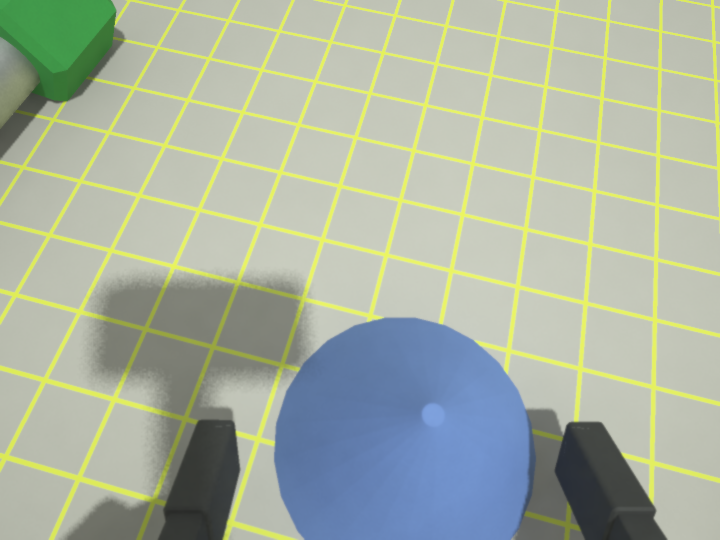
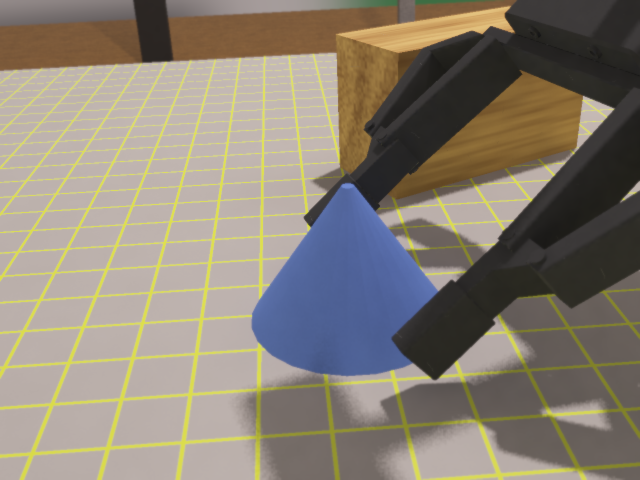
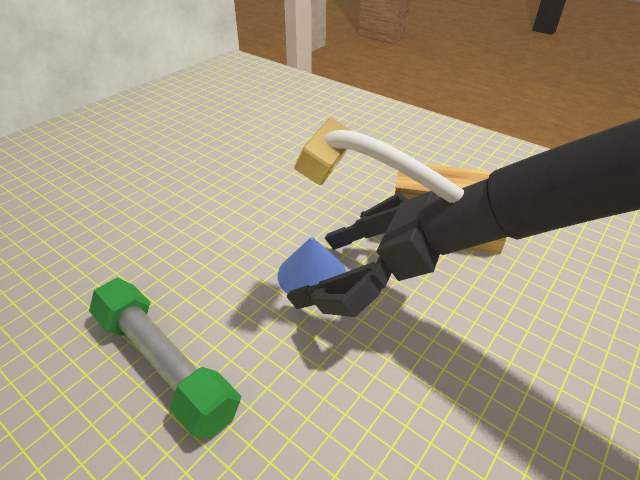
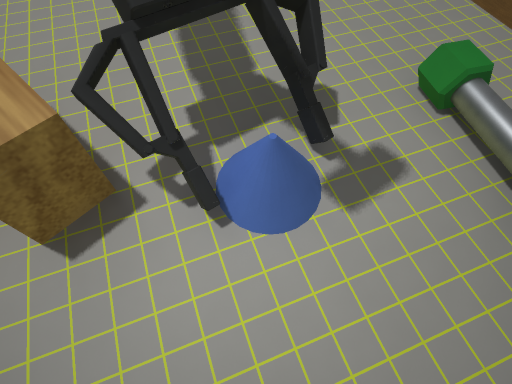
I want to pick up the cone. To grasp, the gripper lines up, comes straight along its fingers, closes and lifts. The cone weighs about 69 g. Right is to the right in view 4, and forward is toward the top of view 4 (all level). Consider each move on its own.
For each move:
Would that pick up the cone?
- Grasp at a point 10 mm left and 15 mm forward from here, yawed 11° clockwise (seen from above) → No.
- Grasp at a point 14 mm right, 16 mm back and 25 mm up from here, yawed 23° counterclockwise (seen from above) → No.
